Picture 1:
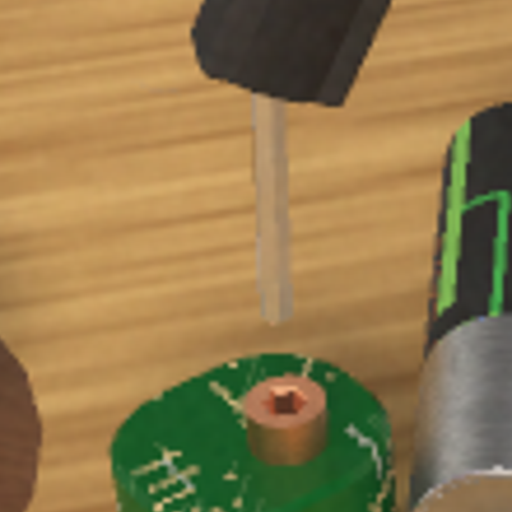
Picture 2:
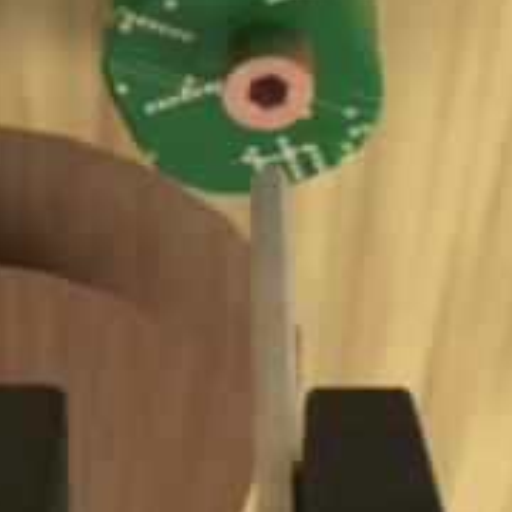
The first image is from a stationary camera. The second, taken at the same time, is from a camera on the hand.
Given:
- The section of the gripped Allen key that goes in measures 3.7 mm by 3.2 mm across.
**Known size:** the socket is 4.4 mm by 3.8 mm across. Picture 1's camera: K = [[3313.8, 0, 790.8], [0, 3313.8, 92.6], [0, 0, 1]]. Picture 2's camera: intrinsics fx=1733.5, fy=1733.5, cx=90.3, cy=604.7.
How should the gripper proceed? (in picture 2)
Swing the gripped Allen key's back end 3 degrees farther from the camera, pivoting on its tip. Twist it 23 degrees counterclockwise, as seen from its back end. Then guide it straight in.
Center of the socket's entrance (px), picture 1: (284, 401)
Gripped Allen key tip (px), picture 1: (276, 315)
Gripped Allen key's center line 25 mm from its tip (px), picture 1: (269, 117)
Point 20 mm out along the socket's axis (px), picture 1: (270, 251)
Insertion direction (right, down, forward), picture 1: [-0.01, 0.83, 0.56]
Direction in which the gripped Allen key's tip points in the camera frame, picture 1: [-0.05, 0.83, 0.55]
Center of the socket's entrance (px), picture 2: (267, 94)
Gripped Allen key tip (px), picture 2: (269, 178)
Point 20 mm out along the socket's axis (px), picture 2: (271, 242)
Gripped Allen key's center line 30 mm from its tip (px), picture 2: (276, 418)
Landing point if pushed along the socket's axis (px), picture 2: (267, 93)
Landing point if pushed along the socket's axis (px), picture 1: (285, 401)
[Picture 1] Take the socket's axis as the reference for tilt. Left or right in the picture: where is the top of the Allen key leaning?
Right
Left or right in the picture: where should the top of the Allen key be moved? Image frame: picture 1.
Left
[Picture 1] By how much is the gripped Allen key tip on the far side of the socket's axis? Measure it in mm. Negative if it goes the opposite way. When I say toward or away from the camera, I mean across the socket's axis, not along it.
0
